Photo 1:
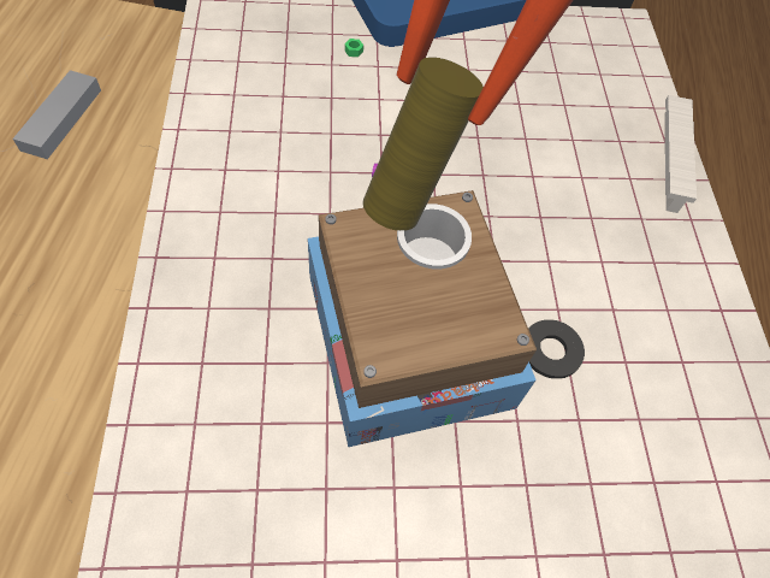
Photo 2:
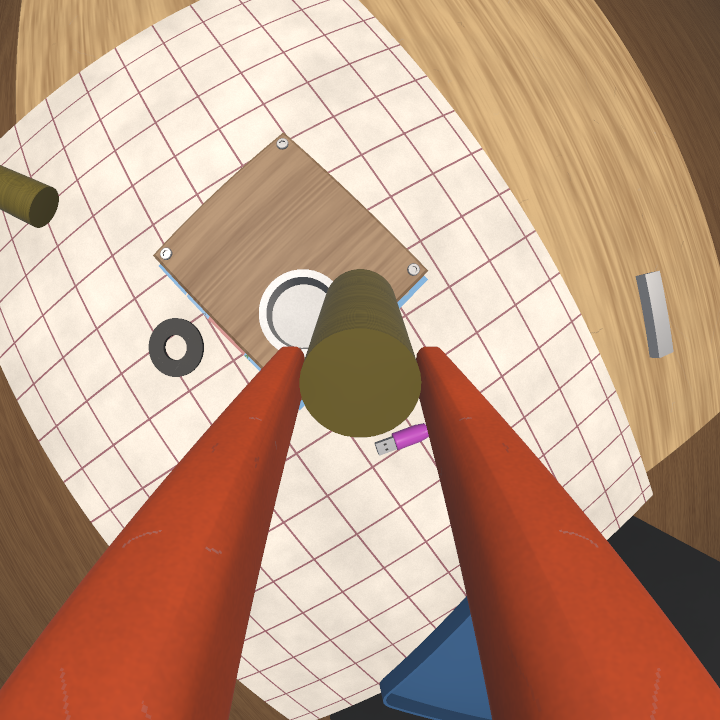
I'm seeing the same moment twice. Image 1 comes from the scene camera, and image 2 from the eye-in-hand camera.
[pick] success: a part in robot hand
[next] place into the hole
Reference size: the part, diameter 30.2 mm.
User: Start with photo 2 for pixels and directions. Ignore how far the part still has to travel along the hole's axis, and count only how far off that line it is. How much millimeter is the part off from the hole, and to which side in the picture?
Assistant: 24.5 mm to the right
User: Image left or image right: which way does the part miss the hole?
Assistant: Image right
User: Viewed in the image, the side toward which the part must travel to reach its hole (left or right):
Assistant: Left
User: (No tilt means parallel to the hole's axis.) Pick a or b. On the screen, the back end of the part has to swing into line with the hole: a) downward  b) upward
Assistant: b
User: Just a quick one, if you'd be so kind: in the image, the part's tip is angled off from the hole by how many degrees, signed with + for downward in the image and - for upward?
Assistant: -20°
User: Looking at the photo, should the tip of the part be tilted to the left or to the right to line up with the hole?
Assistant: To the left.
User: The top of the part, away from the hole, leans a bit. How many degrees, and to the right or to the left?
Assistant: 6° to the left
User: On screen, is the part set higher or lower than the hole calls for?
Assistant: higher
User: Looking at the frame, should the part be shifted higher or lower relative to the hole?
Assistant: Lower
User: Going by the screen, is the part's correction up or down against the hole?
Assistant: The correction is down on the screen.
